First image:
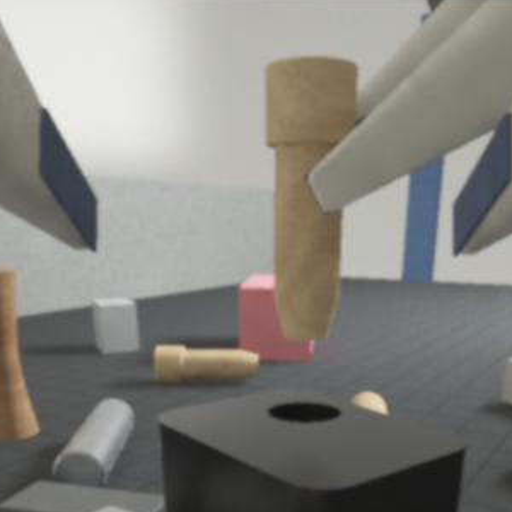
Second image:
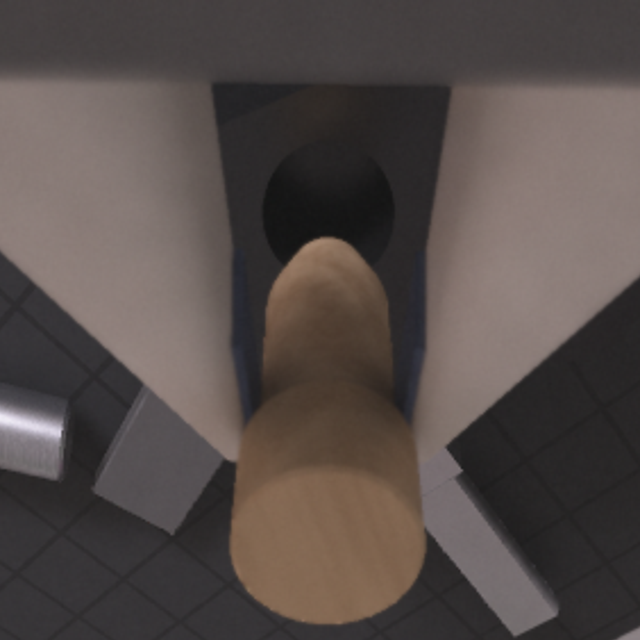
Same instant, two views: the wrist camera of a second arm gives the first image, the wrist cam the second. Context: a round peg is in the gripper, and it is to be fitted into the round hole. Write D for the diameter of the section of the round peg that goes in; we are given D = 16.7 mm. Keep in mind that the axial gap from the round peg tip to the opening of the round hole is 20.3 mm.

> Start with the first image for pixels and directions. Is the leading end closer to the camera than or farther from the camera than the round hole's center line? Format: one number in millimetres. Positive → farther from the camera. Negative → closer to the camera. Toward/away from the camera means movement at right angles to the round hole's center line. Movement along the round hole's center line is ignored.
0.0
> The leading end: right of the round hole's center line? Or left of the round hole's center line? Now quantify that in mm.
0.0 mm
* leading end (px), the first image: (305, 337)
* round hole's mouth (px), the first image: (304, 411)
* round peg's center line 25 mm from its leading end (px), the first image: (308, 234)
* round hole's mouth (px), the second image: (328, 216)
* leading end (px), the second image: (327, 280)
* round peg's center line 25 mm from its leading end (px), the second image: (327, 375)
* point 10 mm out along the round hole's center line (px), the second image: (328, 246)
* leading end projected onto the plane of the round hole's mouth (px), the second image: (328, 216)
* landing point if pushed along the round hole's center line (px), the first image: (304, 411)
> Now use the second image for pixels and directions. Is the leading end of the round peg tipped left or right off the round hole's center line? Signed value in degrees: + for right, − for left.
-0.4
